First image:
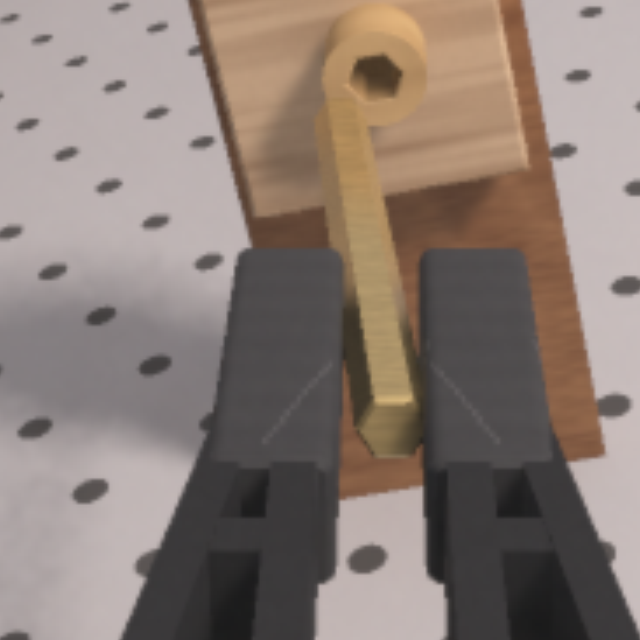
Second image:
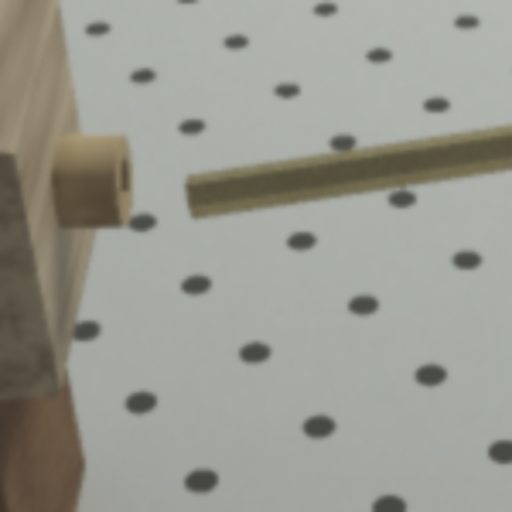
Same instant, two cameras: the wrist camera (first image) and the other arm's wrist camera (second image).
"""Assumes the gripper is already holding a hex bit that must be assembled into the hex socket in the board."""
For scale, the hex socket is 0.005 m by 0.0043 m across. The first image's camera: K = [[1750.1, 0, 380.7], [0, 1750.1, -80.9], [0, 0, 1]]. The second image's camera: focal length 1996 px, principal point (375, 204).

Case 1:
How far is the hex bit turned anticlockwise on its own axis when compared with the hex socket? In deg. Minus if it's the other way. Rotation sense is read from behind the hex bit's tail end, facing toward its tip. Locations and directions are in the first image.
-11
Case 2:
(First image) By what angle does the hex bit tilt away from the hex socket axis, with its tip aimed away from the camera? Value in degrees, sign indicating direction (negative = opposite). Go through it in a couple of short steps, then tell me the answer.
If it were straight, the hex bit would be seen about 27° from end-on
It's seen about 21° from end-on
Its tail end leans 27 - 21 = 6° nearer to the camera, so its tip points further from the camera
Answer: 6
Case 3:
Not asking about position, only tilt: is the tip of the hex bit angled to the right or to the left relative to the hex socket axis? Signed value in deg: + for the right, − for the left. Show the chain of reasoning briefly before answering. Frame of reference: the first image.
Tip at (339, 118)
50 mm back along its center line: (393, 425)
If it were straight, that would be at (323, 510)
The difference has a component of 67.9 px to the right
At about 17.41 px/mm, that's 67.9 / 17.41 = 3.9 mm
Its tail end leans asin(3.9 / 50) = 4° that way, so its tip points to the left
Answer: -4
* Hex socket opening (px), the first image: (374, 79)
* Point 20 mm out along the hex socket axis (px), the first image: (374, 191)
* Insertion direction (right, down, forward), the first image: [0.00, -0.35, 0.94]
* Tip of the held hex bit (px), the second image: (188, 197)
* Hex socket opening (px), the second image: (125, 181)
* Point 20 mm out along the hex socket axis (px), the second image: (326, 177)
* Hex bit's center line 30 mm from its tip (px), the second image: (492, 150)
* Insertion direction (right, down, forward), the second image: [-1.00, 0.02, 0.05]
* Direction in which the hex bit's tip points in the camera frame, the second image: [-0.99, 0.15, 0.03]
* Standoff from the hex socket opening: 6.6 mm
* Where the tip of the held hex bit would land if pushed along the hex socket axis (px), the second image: (121, 199)
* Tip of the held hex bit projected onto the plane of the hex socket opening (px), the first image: (341, 84)
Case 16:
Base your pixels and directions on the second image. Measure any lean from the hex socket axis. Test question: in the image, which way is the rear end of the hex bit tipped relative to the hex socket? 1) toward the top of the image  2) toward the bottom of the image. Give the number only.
1
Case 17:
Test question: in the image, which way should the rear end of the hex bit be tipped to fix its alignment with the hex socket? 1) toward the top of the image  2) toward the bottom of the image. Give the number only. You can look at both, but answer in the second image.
2
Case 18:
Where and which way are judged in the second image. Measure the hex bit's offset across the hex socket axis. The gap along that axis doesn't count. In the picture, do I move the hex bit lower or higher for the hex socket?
Move it higher in the picture.
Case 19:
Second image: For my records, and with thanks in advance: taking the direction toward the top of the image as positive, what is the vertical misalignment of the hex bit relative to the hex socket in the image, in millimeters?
-1.8 mm
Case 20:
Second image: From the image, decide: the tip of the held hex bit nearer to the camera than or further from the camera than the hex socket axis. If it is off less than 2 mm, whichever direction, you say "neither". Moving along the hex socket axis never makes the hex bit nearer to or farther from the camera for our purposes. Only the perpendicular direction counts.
Nearer
